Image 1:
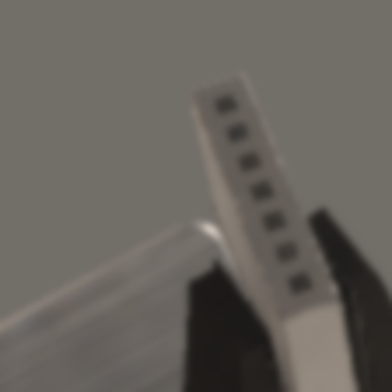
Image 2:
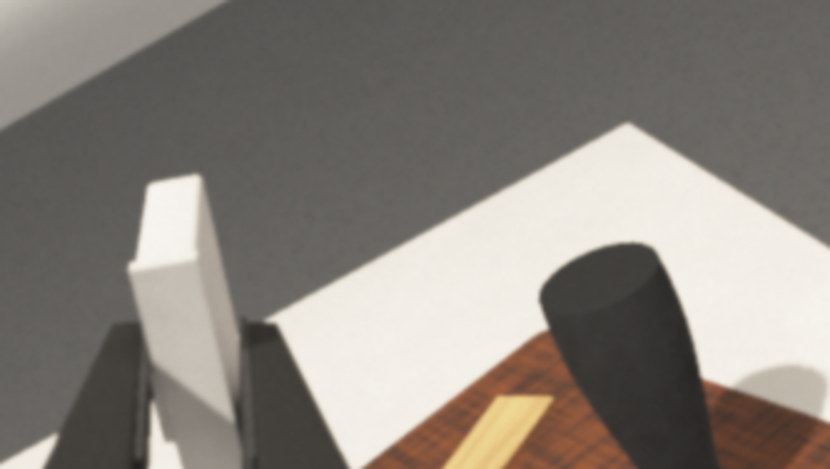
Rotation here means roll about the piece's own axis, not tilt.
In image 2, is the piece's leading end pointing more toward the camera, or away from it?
away

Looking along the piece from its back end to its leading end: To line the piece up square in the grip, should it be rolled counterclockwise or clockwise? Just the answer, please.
clockwise
